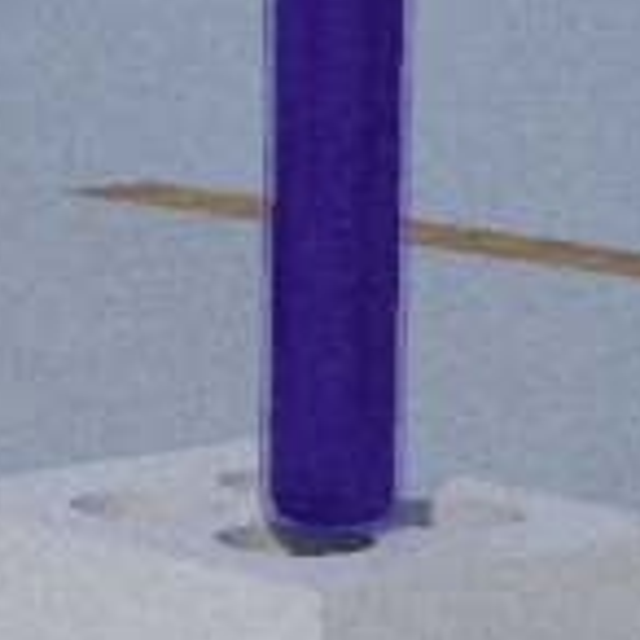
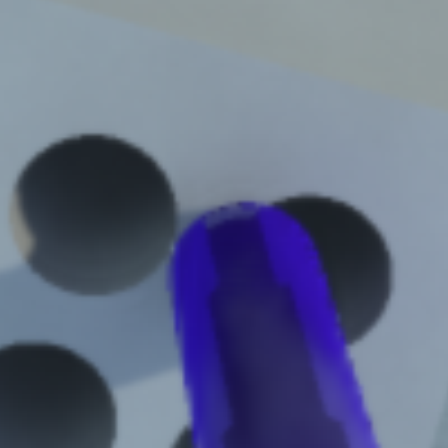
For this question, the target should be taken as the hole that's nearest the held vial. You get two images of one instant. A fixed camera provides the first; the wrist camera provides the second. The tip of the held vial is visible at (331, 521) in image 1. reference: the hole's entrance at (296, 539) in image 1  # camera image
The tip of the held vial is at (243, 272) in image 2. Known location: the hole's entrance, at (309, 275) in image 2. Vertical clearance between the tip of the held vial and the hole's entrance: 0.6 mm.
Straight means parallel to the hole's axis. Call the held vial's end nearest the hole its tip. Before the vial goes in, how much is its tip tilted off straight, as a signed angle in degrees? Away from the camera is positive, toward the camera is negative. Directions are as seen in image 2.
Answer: +2°

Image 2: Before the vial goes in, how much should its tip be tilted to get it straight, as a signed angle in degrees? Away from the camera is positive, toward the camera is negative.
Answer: -2°

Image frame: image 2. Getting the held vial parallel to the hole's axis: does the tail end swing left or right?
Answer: Left

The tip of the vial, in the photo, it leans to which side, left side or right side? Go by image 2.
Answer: left

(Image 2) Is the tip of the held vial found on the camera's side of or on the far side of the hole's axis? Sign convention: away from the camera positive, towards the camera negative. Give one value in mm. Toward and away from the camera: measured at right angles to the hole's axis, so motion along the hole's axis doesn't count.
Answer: -0.1

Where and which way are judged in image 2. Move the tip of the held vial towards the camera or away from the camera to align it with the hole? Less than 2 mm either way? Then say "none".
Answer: none
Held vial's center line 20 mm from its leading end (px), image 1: (335, 226)
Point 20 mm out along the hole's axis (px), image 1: (304, 236)
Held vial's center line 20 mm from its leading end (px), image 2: (266, 369)
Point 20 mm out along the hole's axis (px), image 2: (305, 384)
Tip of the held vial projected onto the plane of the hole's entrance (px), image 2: (243, 269)
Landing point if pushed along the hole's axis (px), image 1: (331, 530)

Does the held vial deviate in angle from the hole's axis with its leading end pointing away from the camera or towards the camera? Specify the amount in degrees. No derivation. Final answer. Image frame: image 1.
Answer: 6° away
